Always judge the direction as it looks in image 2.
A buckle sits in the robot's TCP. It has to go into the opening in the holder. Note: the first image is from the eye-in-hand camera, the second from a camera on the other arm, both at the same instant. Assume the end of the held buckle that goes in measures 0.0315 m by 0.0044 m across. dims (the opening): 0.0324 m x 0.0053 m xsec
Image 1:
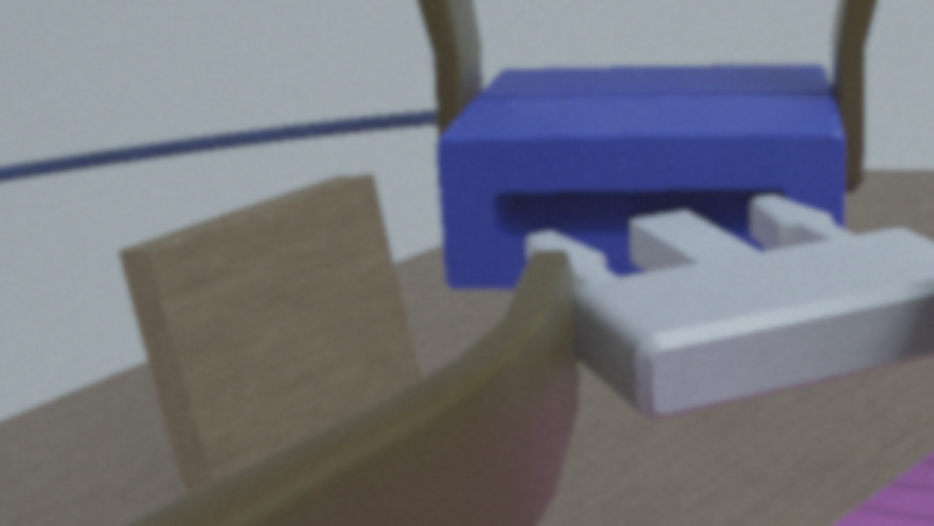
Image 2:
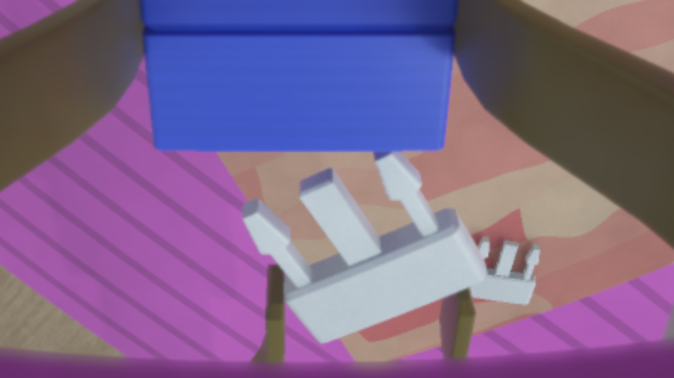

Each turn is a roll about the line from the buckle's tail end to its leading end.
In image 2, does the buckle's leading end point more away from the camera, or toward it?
Toward
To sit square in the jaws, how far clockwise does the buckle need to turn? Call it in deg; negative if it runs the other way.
0
